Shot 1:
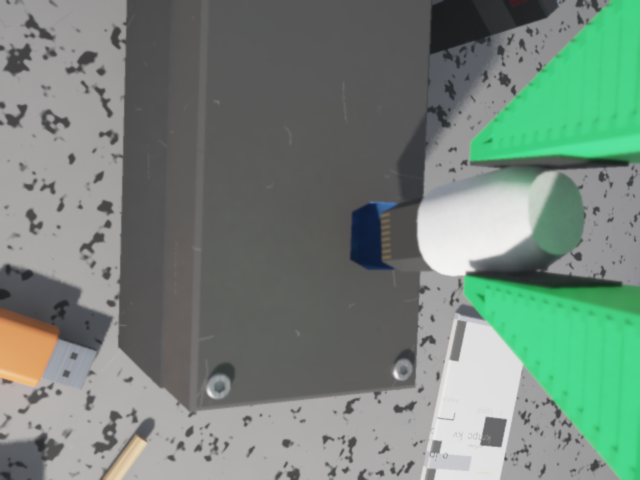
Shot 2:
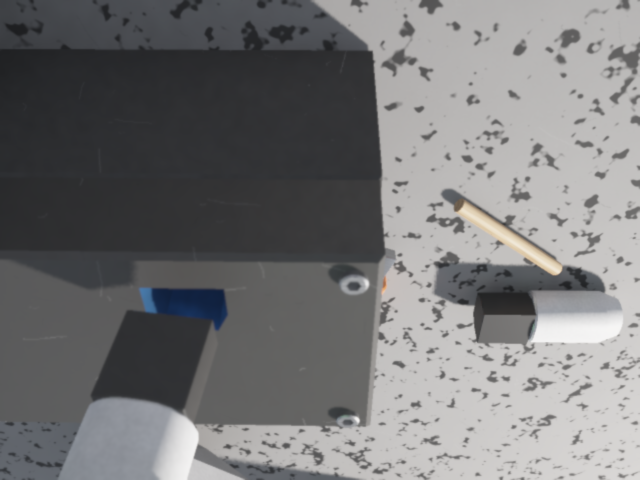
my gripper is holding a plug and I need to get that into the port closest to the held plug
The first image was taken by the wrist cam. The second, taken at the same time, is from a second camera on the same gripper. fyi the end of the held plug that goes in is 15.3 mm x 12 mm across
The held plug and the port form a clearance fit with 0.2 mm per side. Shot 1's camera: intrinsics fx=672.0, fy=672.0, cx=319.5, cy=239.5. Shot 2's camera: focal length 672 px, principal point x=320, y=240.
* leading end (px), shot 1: x=404, y=237
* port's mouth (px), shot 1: x=373, y=236
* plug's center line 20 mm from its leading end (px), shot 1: x=457, y=228
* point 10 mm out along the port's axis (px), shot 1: x=398, y=238
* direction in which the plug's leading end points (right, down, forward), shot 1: [-0.41, 0.08, 0.91]
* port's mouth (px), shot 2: x=186, y=310
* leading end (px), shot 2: x=175, y=333
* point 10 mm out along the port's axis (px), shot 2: x=177, y=352
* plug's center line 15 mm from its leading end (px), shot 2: x=148, y=408
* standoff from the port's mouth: 8 mm
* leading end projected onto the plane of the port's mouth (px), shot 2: x=183, y=299
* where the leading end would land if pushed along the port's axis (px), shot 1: x=384, y=235
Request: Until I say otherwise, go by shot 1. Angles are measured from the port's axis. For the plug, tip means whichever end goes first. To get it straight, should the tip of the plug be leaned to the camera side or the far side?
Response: Lean it 4° to the camera side.
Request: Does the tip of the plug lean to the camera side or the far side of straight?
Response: It leans to the far side, by 4°.
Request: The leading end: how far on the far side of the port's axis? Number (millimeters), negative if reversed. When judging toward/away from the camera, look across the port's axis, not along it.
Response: 3
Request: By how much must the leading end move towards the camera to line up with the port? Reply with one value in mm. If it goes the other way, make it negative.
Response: 3
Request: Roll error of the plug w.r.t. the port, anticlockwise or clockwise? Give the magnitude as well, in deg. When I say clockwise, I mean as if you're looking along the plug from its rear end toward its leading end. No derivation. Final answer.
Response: 0°
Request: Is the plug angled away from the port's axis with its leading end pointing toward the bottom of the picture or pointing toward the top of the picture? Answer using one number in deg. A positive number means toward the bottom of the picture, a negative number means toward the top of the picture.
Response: 7
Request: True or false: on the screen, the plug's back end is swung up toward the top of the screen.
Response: True
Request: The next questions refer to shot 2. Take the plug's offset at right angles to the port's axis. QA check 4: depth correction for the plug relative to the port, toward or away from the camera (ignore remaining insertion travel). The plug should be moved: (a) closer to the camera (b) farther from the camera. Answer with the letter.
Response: b
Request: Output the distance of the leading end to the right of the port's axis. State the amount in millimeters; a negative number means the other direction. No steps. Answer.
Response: -1
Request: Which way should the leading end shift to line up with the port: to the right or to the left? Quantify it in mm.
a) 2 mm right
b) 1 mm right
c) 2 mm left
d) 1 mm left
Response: b
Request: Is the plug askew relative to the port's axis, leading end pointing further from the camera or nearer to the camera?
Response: nearer
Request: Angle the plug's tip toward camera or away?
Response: away
